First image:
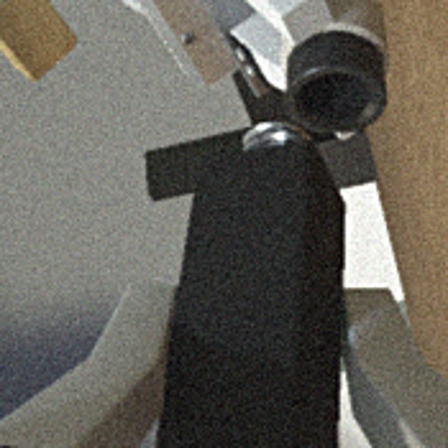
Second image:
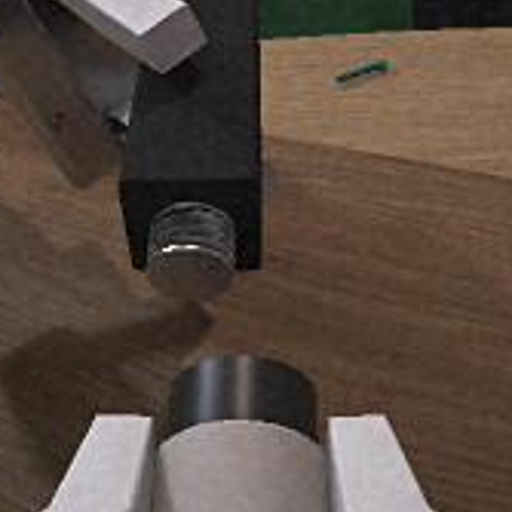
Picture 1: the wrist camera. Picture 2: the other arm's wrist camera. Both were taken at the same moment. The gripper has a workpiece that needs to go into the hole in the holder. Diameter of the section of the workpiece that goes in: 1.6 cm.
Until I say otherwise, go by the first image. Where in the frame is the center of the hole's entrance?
(336, 102)

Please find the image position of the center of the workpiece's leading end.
(278, 143)

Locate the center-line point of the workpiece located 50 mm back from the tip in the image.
(259, 352)

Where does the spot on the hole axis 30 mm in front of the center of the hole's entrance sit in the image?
(340, 203)

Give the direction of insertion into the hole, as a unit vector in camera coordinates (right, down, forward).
[0.03, -0.76, 0.65]

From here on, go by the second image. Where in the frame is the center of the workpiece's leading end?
(190, 277)

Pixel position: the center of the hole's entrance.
(243, 396)

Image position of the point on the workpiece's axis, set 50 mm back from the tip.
(202, 96)

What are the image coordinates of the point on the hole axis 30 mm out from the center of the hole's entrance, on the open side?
(246, 265)

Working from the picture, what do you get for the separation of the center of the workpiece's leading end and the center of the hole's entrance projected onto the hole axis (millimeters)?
17.2 mm

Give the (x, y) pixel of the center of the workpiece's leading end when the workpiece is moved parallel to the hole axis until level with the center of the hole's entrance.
(183, 357)

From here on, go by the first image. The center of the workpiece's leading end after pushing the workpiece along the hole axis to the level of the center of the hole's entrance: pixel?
(280, 87)

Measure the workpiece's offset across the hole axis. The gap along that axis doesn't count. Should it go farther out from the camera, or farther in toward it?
Farther out from the camera, 5.4 mm.

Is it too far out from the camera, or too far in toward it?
Too far in toward the camera, 5.4 mm.

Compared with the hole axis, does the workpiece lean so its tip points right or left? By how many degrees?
Right, 2 deg

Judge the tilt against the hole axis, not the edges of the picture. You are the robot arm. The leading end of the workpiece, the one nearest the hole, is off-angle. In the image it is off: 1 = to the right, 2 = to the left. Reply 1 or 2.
1

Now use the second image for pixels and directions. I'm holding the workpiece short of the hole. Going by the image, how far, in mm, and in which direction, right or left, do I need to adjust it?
10.3 mm, right

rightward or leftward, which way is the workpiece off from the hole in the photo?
leftward

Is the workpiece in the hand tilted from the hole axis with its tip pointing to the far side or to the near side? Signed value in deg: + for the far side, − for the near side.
+2
